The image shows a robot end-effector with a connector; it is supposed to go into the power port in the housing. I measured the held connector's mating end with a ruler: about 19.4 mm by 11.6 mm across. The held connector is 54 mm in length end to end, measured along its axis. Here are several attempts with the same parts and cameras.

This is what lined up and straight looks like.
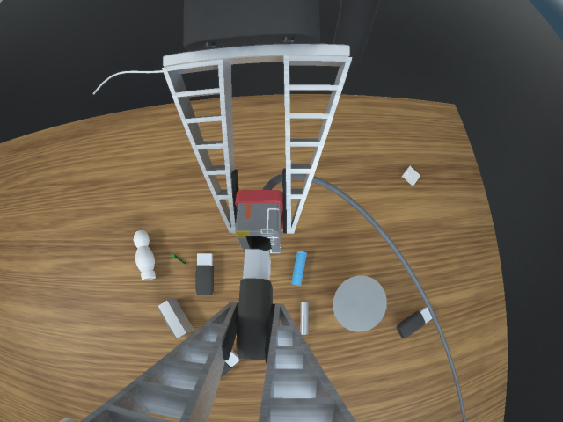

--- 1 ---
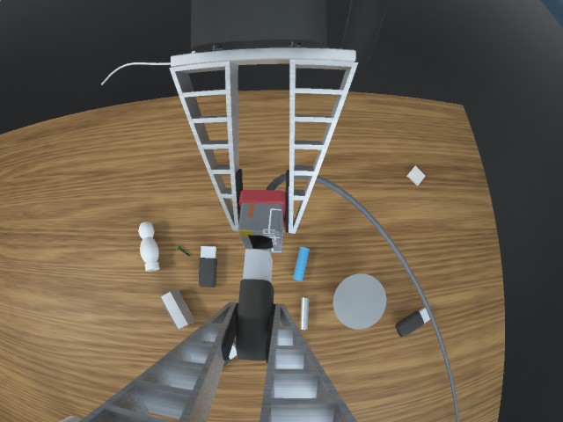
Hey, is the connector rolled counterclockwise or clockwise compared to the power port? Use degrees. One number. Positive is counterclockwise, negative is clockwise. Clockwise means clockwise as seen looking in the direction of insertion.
2
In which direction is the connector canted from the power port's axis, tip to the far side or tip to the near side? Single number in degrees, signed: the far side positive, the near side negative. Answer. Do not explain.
-1
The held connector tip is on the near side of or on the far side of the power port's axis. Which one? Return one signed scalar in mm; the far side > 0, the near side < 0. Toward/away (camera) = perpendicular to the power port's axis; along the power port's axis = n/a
-4.9

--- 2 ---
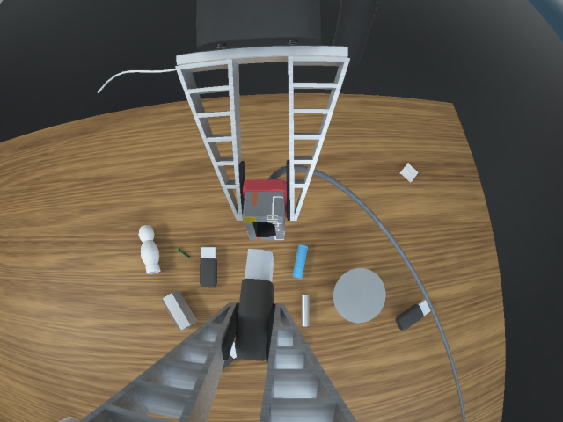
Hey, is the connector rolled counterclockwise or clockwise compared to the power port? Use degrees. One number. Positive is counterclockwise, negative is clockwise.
0
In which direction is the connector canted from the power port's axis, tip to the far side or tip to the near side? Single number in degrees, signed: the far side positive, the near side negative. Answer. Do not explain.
-2
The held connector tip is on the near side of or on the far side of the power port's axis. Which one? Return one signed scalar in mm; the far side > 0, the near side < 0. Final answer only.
-7.4

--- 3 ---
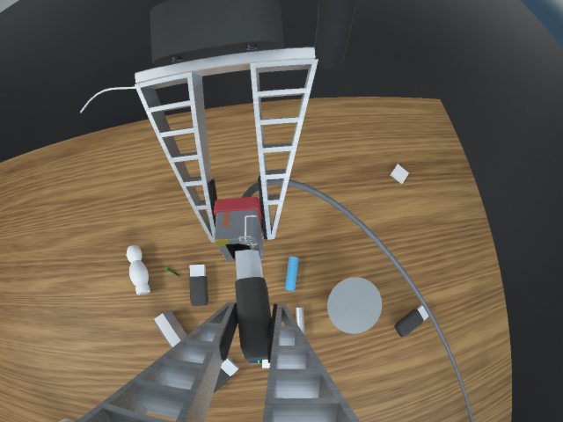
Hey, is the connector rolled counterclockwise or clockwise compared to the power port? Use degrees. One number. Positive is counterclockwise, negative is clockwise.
-1
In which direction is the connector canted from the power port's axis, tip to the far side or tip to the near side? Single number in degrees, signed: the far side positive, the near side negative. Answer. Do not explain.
3
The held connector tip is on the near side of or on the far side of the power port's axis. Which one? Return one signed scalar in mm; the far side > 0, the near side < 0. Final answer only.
-0.7
